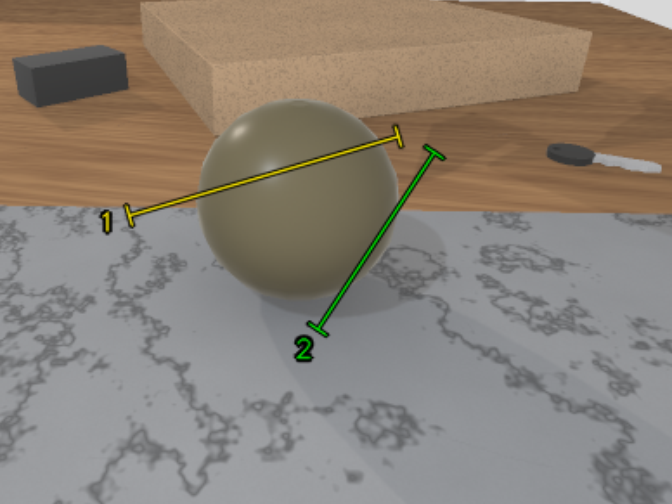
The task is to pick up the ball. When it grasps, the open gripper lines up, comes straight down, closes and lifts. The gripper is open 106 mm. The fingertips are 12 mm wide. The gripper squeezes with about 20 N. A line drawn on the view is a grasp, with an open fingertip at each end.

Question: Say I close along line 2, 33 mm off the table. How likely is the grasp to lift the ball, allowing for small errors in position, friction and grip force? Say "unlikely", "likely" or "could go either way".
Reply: unlikely
